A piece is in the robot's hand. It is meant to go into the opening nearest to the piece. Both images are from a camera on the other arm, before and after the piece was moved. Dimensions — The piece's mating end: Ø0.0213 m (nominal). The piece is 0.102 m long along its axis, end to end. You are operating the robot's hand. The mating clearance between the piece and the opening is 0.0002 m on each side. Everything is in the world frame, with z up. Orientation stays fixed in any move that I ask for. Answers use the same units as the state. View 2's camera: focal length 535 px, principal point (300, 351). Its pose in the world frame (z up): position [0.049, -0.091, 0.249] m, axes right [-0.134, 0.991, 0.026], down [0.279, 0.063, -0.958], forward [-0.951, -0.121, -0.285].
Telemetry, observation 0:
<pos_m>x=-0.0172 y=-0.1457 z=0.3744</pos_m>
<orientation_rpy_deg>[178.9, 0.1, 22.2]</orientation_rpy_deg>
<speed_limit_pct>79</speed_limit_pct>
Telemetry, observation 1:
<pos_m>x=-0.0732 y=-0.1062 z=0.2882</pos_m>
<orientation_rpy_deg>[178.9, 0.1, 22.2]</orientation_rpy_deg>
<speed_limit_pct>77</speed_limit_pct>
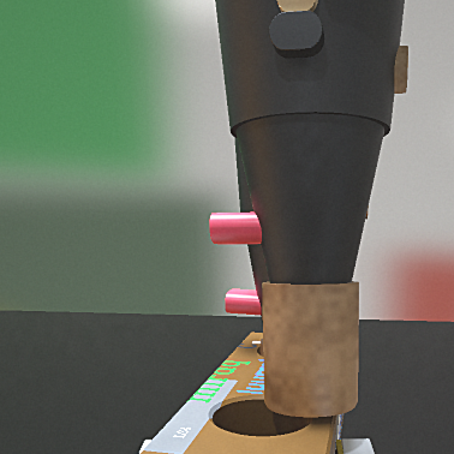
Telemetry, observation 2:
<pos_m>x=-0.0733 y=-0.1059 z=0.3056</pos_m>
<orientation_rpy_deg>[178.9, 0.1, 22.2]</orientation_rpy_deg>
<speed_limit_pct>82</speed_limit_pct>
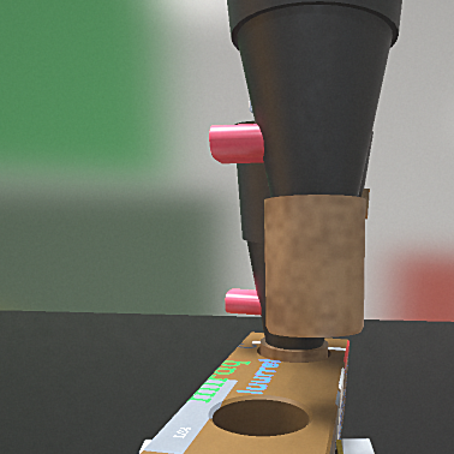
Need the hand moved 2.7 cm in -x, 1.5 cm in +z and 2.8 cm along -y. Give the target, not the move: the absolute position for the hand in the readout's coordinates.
x=-0.1003 y=-0.1339 z=0.3206
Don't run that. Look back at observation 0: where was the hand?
x=-0.0172 y=-0.1457 z=0.3744
